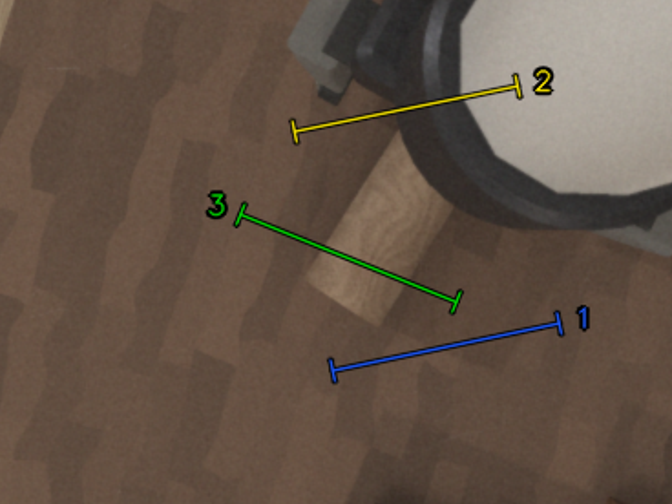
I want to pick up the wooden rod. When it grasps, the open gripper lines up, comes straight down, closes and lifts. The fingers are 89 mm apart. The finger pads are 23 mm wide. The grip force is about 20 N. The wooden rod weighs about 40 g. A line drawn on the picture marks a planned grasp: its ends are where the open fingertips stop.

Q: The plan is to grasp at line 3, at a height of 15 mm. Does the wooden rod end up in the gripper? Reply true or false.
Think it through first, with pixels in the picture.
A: Open fingertips: (240, 214) and (456, 302)
Way in: clear.
The fingers overlap it by 19 mm from their tips.
Width at the pads: 39 mm
Once gripped, the pads press on it head-on.
Weight: about 40 g
Center of mass: (393, 219), 20 mm horizontally from the middle of where it's gripped
The pads can hold that.
Answer: true
